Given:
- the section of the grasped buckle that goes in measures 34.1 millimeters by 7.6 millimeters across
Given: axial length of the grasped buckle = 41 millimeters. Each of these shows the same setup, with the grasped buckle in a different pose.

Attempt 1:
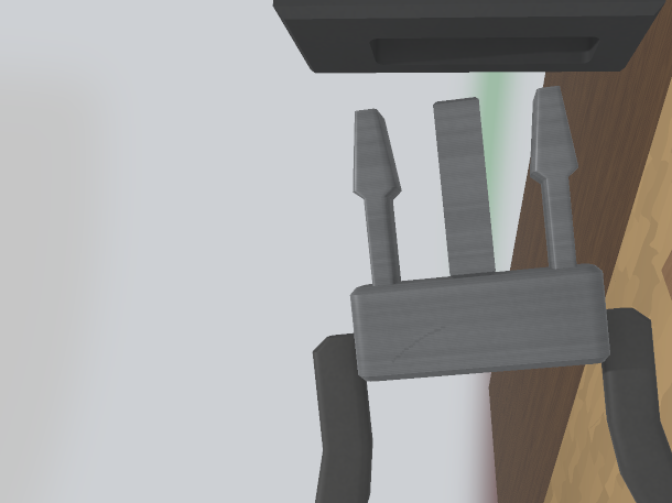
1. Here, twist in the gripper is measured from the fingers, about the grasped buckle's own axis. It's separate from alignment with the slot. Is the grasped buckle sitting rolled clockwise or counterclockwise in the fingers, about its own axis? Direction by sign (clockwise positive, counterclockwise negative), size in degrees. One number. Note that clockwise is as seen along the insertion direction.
-3
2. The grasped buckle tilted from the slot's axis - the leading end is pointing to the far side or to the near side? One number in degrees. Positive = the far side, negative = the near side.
-8
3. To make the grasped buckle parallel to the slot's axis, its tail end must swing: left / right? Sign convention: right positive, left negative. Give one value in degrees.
-6
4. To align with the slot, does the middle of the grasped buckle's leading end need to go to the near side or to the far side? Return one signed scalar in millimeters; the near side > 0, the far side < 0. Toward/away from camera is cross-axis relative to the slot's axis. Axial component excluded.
0

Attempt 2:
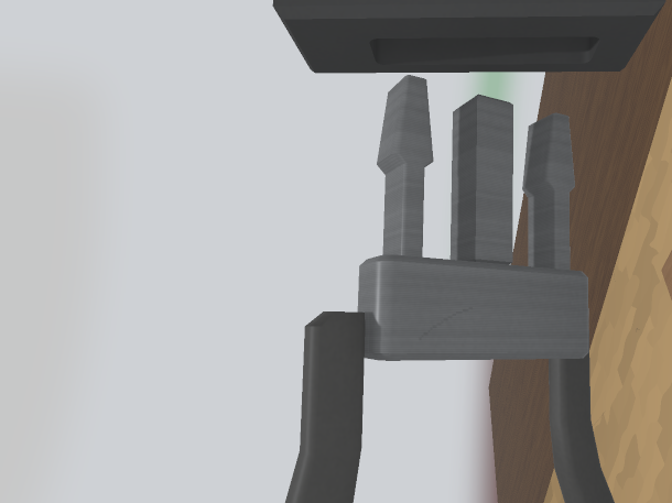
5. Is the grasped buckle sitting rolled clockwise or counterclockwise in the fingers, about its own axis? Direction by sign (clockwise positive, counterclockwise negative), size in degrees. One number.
-7
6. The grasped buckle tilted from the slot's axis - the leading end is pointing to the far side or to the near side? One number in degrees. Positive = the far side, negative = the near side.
0
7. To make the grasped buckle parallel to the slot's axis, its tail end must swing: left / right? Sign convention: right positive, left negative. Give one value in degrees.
0
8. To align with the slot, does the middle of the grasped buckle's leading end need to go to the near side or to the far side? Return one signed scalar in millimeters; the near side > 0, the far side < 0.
5

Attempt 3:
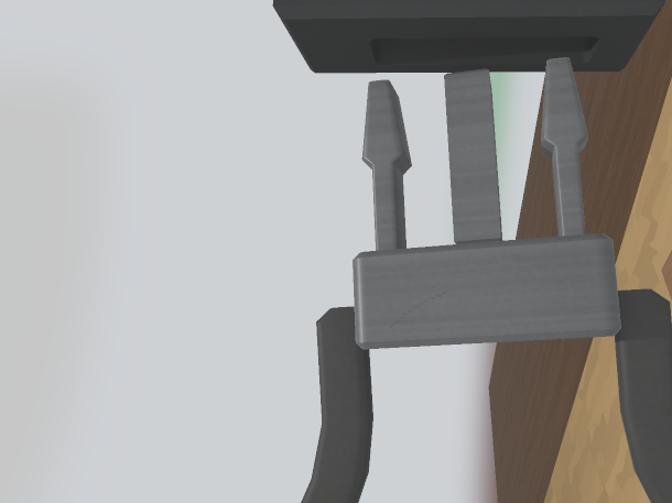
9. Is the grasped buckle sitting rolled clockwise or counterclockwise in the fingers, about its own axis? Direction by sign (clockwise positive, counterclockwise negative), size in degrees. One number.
0
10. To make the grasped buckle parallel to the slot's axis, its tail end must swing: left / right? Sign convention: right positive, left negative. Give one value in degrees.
-4
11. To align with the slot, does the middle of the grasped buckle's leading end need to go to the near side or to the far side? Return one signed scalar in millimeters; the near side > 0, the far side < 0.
1

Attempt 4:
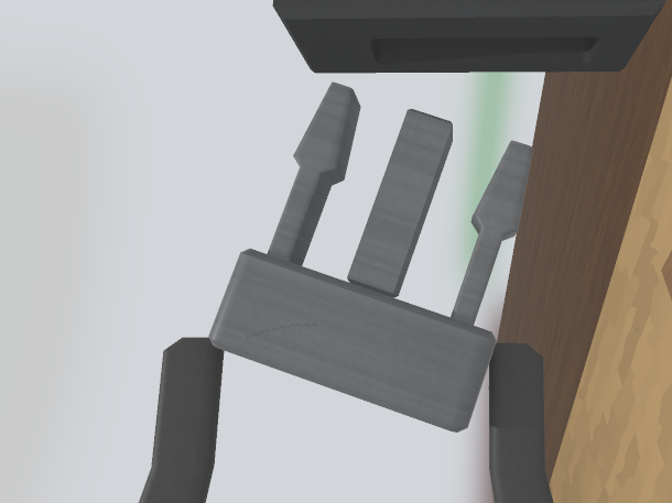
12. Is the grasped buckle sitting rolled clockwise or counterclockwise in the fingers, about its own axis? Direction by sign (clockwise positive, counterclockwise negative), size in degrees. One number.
-4
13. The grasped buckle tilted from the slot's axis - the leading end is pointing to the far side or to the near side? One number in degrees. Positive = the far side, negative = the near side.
-1
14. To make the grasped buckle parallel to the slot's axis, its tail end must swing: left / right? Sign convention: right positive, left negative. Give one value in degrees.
18
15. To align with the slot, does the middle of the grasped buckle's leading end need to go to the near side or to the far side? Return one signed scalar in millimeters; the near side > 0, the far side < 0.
-3

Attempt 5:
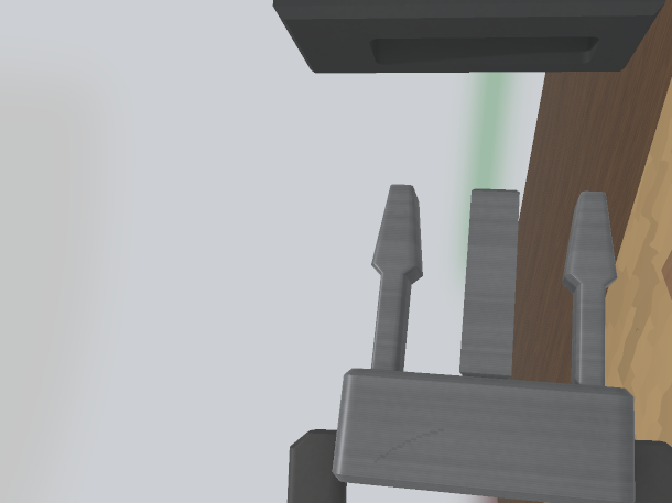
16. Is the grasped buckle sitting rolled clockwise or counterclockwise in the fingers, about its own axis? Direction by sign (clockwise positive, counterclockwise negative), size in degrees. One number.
0
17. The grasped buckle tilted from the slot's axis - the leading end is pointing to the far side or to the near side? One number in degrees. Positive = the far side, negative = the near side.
7
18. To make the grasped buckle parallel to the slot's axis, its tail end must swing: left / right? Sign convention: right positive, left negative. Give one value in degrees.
3
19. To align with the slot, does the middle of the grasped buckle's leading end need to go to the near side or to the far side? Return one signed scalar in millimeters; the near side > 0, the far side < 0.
-1

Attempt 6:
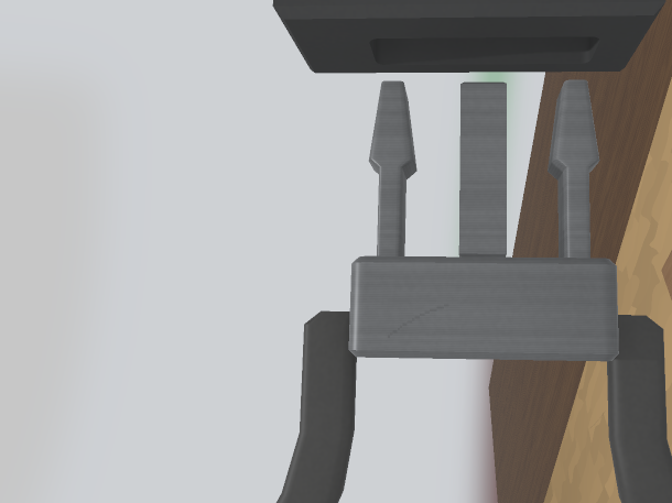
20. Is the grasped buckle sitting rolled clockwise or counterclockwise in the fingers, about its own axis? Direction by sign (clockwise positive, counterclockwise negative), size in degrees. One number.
0
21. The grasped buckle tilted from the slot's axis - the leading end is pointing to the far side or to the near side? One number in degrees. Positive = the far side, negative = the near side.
0
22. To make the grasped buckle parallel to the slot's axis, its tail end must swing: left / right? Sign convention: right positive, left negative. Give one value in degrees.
0
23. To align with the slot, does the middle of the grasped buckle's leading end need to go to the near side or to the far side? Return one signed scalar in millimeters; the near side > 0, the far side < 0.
0

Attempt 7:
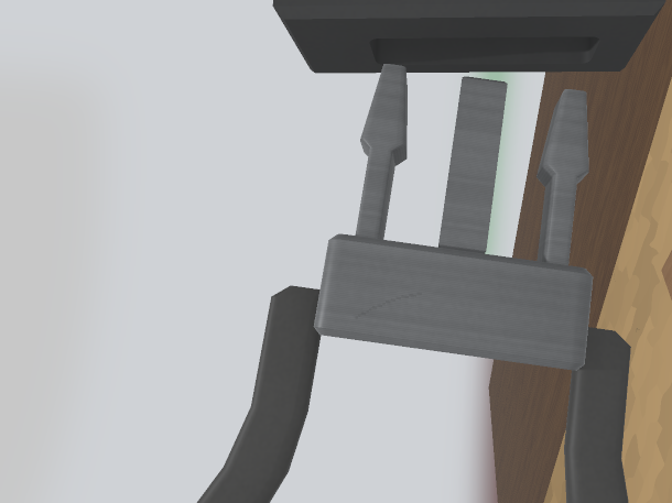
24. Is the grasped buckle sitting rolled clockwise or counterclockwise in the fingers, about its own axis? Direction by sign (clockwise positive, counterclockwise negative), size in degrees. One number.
0
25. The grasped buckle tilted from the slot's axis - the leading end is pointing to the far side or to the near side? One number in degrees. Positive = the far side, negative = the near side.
2
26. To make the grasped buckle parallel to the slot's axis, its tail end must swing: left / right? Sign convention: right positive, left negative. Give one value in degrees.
7
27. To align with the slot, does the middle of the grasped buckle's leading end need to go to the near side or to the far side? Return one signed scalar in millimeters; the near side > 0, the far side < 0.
0

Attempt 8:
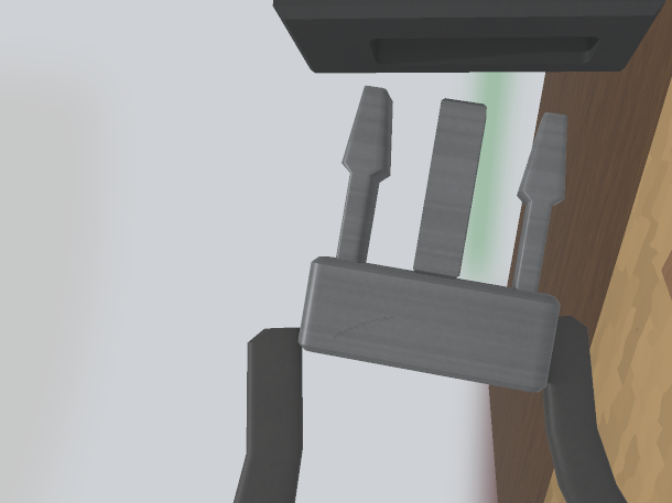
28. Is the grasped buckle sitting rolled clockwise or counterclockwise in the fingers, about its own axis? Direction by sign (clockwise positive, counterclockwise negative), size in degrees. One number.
-12
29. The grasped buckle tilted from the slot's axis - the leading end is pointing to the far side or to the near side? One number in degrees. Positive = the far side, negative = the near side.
-7
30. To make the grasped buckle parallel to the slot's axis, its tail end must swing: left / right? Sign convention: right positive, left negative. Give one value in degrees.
9
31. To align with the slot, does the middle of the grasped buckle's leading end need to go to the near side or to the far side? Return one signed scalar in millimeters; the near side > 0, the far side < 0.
0
